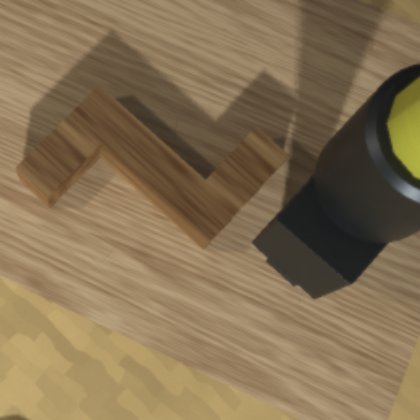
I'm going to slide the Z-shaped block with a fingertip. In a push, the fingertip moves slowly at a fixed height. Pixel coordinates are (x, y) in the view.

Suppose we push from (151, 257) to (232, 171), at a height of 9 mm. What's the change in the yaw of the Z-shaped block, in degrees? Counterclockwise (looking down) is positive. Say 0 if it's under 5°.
40
